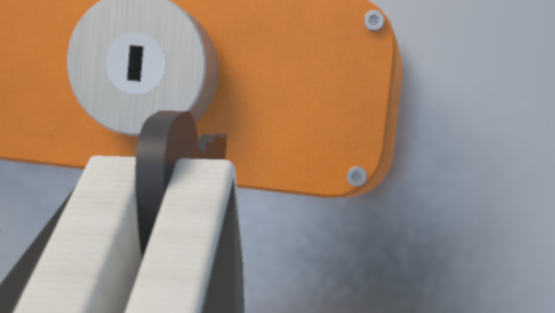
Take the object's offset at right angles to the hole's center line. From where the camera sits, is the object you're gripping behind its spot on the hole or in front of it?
In front
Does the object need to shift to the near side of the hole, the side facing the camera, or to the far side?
far
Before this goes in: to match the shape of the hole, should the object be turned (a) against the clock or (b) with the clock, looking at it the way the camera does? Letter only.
b
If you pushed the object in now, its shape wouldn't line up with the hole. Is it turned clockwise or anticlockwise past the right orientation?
It's turned anticlockwise past it.
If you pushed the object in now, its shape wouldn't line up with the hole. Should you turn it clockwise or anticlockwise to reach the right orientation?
Turn it clockwise.
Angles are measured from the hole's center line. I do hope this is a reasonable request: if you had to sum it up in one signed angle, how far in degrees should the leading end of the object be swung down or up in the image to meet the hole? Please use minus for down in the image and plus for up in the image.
-12°
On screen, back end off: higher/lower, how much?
Lower, 12°
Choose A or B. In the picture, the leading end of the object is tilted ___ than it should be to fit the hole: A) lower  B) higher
B
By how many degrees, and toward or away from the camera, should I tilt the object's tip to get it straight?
10 degrees, toward the camera.
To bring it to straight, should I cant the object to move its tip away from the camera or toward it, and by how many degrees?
Tip toward the camera, 10°
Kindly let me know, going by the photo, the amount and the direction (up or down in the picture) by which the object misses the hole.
Down, 8.7 mm
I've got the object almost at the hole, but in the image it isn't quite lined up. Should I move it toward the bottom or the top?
top
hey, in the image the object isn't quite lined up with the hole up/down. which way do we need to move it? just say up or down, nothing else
up
